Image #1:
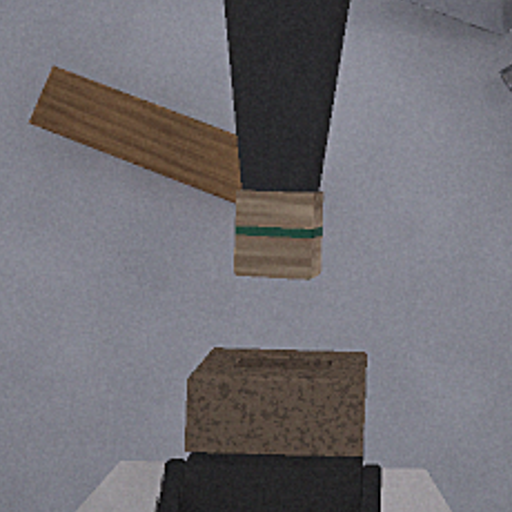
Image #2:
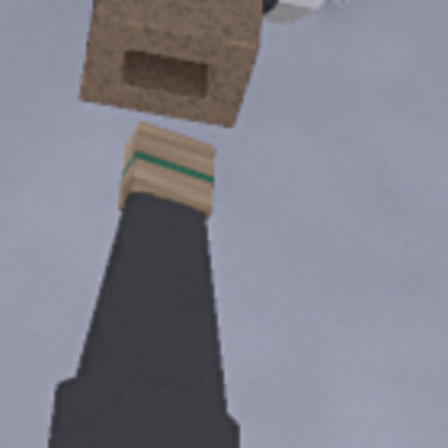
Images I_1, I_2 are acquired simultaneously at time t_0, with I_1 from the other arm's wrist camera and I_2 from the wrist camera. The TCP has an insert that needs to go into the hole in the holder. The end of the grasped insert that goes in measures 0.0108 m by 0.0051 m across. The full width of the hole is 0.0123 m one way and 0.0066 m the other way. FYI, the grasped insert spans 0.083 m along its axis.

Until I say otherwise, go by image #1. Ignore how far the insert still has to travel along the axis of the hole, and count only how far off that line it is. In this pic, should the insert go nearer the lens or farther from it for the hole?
Nearer
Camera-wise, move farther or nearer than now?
Nearer
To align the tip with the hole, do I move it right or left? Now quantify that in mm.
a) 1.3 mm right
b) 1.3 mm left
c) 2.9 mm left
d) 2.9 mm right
a
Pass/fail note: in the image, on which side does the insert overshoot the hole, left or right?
Left
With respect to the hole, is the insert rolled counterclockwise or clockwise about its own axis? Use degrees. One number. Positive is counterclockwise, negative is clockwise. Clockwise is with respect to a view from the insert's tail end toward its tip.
-13
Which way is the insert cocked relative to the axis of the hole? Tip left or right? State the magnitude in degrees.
0 degrees
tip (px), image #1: (277, 275)
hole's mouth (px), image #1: (283, 362)
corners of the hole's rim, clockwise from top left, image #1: (241, 355), (331, 358), (328, 370), (233, 367)
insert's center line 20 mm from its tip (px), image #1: (282, 126)
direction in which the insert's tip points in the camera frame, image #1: [-0.03, 1.00, -0.04]
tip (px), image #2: (170, 144)
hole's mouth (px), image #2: (167, 75)
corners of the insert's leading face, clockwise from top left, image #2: (140, 120), (214, 145), (198, 167), (126, 143)
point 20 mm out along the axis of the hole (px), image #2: (156, 187)
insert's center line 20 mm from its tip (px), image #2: (160, 266)
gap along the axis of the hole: 11.3 mm
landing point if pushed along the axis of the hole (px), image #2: (175, 83)
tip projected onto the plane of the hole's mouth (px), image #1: (274, 360)
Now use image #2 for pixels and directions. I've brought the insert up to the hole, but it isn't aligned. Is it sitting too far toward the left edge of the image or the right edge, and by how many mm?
The right edge, 1.2 mm
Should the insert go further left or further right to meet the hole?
left
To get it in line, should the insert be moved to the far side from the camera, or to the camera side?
To the camera side, 1.3 mm.
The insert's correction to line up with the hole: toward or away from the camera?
Toward
